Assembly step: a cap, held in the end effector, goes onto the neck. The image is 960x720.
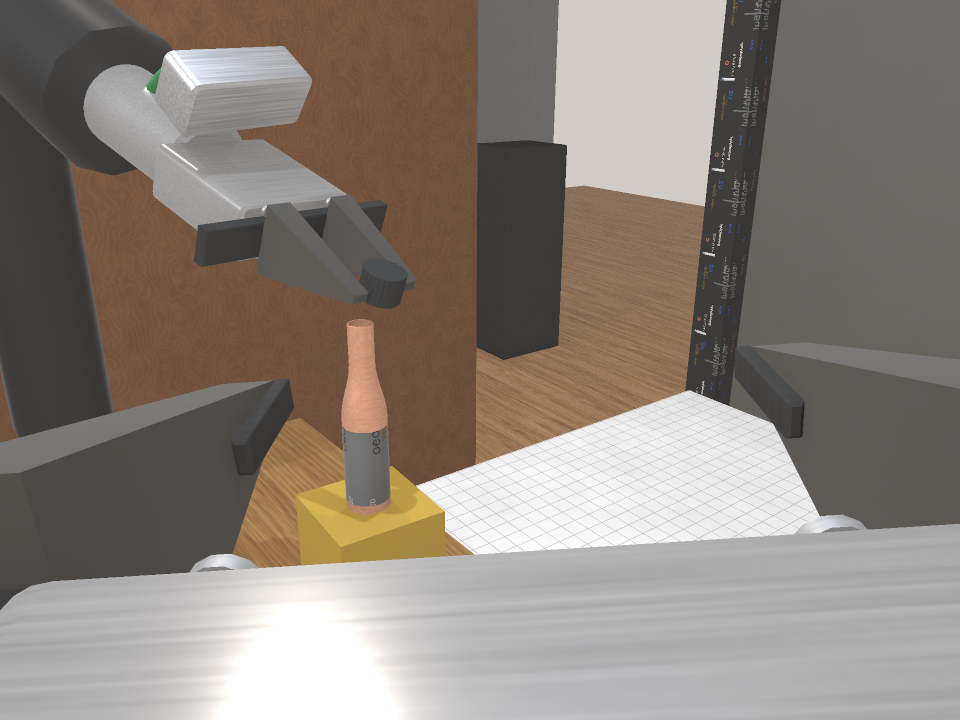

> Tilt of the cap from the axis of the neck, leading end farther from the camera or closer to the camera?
farther
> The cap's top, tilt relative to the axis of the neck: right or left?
right
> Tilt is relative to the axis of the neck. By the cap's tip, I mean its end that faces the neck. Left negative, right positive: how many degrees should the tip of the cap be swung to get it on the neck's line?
14°
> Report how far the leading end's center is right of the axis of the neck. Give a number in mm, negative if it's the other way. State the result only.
+8.0
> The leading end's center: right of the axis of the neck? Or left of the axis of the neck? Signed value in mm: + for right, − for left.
+8.0
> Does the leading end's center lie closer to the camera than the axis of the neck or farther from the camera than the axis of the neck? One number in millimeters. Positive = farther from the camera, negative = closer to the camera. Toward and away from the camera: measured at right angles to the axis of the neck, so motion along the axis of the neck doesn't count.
-1.9
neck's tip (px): (360, 322)
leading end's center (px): (378, 296)
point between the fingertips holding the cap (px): (386, 292)
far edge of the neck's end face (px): (359, 318)
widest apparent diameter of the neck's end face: 27 px
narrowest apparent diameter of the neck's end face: 8 px
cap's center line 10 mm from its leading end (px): (384, 275)
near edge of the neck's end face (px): (360, 327)
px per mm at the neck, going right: 2.5
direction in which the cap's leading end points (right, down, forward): [-0.28, 0.82, 0.50]
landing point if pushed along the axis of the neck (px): (379, 323)
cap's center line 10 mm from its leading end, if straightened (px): (377, 272)
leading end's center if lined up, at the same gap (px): (358, 296)
